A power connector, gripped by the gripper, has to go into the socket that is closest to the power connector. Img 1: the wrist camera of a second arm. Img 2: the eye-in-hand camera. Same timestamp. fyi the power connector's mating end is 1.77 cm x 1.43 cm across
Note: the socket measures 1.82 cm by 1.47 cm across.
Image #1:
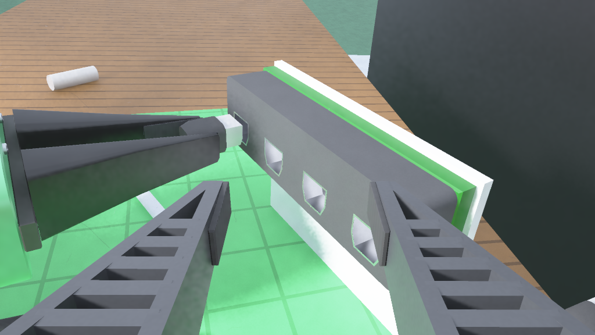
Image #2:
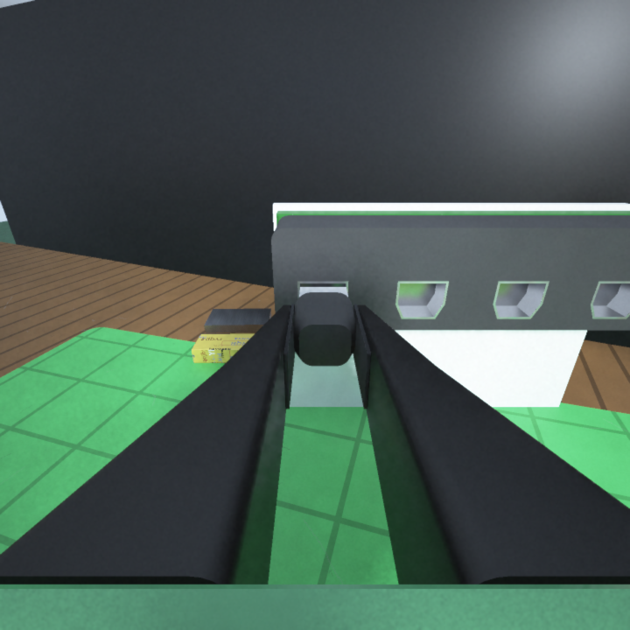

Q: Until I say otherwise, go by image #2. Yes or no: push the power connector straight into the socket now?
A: Yes. It's lined up and straight, so push it straight in.
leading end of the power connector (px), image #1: (236, 130)
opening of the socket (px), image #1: (241, 129)
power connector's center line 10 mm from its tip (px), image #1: (221, 133)
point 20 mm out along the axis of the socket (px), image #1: (210, 135)
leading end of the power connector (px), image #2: (323, 303)
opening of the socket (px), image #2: (322, 300)
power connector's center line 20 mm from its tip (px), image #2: (324, 327)
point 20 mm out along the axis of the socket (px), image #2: (323, 323)
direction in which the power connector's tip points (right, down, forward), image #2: [0.00, -0.44, 0.90]
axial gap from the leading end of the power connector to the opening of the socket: 3 mm
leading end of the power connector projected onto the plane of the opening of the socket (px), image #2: (322, 300)
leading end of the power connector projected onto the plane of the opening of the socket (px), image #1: (241, 129)
